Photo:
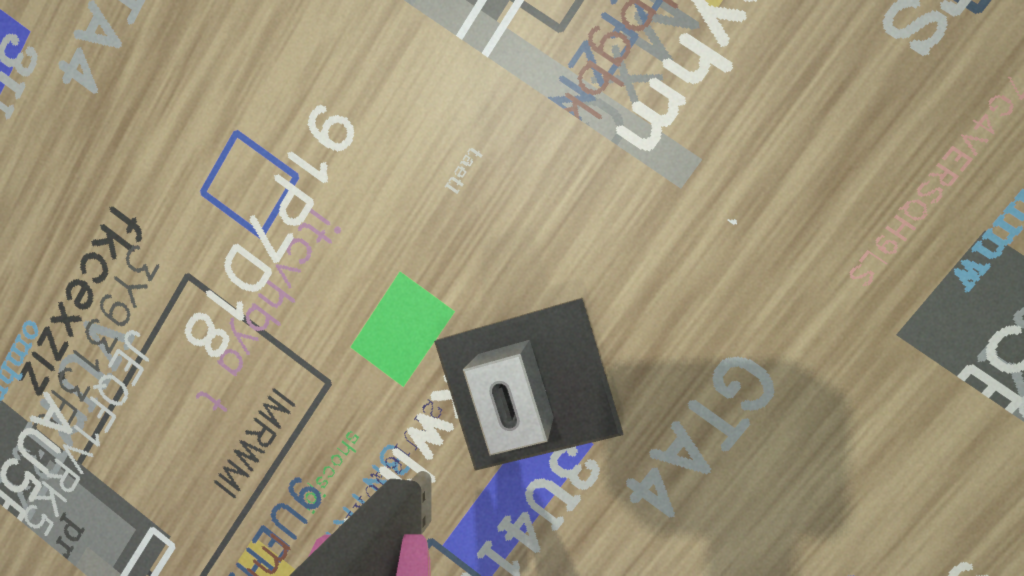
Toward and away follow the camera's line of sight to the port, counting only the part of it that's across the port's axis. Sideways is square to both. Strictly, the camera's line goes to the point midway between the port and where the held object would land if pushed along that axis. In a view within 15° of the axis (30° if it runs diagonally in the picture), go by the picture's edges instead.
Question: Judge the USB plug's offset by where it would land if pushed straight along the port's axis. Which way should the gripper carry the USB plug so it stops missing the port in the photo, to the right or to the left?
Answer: It should carry it to the right.
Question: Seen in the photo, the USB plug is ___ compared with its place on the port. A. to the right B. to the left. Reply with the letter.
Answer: B
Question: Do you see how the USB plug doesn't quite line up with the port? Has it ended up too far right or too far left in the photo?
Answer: It's ended up too far left.
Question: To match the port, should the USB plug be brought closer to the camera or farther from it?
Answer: Closer
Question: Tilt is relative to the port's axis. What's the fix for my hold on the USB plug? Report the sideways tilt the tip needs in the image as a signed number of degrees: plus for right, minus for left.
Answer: -3°
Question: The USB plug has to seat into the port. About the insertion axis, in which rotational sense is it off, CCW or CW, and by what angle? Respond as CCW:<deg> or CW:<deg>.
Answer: CW:18
